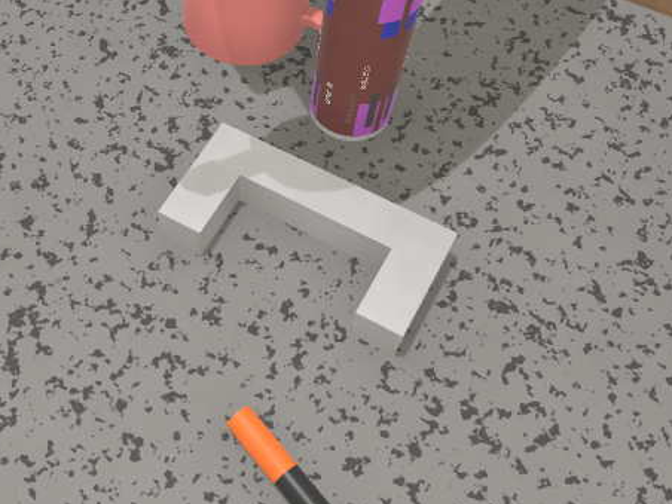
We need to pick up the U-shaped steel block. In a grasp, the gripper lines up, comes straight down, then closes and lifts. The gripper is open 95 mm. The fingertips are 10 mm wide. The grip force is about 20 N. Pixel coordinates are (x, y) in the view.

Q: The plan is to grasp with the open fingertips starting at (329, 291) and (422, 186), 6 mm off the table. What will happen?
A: It swings in the fingers, since they grip too far from its center of mass.
